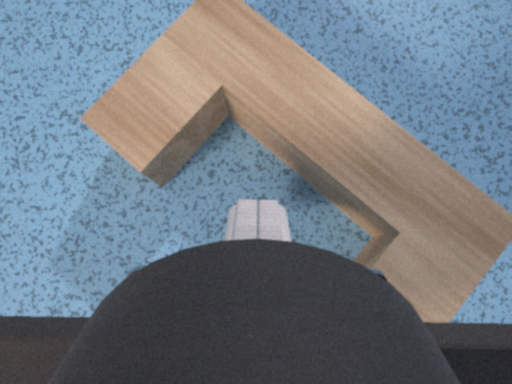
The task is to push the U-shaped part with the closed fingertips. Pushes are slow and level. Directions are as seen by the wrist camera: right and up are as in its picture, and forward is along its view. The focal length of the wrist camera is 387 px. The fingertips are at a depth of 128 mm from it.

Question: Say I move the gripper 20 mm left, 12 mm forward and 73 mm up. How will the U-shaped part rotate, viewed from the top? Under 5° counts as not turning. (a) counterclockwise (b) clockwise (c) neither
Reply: b

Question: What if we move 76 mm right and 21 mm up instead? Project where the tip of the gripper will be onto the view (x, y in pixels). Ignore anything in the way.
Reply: [488, 155]

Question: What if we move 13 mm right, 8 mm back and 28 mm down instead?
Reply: [300, 312]

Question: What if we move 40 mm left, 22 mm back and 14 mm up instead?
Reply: [110, 175]

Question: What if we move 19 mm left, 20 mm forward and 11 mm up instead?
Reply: [207, 186]
